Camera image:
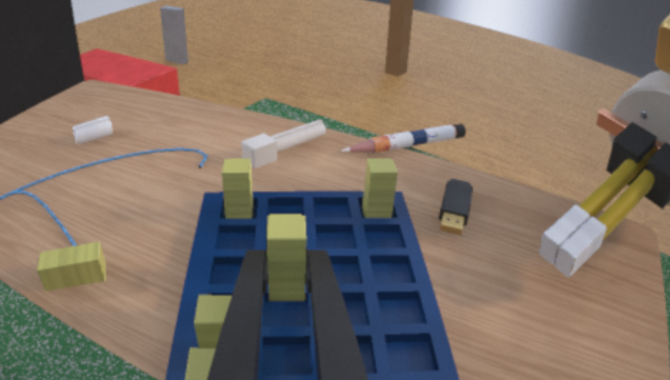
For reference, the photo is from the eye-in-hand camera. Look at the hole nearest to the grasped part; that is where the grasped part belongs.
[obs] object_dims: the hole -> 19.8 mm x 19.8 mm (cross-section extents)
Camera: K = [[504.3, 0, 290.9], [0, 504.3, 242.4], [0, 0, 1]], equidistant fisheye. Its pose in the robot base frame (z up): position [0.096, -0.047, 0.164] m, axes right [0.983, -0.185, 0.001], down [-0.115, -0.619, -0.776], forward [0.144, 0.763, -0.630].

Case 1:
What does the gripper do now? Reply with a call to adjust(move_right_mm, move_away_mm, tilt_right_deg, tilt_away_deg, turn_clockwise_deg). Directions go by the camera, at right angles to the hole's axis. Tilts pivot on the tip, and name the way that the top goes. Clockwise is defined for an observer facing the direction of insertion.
adjust(-0.4, 1.6, 0, 0, 0)

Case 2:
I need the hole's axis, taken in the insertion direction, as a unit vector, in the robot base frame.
[0.00, 0.00, -1.00]

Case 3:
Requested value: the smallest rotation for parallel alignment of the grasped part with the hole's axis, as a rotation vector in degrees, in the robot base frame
[0, 0, 0]

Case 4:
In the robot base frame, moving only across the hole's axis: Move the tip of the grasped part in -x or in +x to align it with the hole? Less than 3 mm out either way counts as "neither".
neither

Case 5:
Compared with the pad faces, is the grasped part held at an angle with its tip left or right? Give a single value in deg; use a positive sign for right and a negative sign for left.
0

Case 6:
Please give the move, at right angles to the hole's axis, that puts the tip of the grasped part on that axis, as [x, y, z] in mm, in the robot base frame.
[-0.1, 1.6, 0.0]
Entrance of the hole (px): [286, 309]
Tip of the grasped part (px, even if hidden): [286, 289]
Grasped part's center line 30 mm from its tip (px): [286, 231]
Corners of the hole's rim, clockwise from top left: [263, 293], [308, 292], [309, 326], [262, 326]
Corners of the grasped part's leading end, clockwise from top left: [271, 278], [302, 278], [303, 300], [270, 301]
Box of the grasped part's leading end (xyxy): [270, 278, 303, 301]
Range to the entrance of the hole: 21.7 cm
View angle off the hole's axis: 43 deg
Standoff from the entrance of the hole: 13 mm
